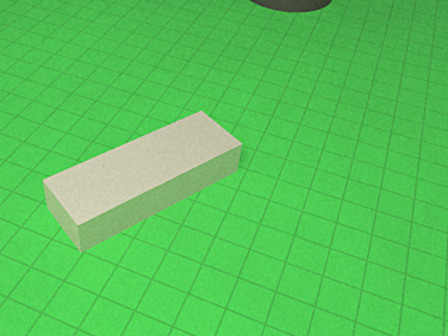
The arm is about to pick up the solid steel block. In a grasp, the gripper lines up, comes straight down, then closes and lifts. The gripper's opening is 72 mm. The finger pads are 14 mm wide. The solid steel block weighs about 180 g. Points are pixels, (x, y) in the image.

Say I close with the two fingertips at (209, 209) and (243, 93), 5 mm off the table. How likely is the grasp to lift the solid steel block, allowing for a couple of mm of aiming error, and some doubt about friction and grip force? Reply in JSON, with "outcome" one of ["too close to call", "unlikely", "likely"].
{"outcome": "unlikely"}
